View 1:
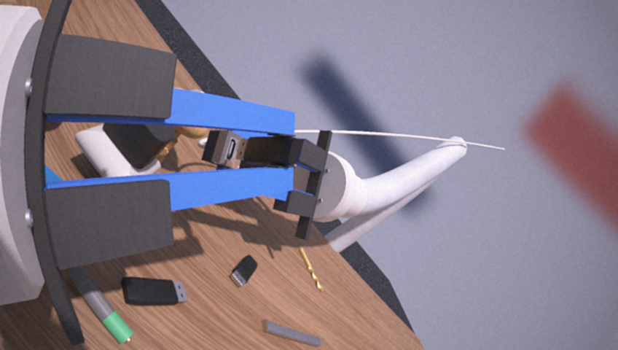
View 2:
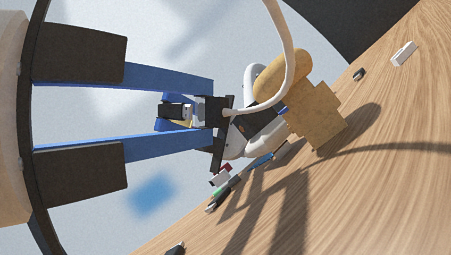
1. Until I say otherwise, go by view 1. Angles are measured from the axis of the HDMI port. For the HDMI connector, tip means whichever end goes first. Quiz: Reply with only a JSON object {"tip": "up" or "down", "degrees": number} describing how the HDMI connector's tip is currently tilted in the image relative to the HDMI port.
{"tip": "down", "degrees": 3}

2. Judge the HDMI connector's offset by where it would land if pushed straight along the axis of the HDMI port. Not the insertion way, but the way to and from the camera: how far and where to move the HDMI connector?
2.1 mm farther from the camera
